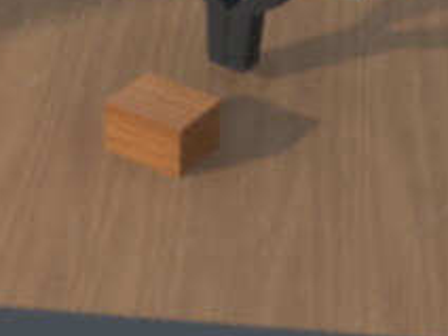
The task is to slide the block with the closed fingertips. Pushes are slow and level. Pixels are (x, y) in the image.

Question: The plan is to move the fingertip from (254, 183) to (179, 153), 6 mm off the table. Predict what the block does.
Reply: It slides, and turns clockwise by about 10° (seen from above).
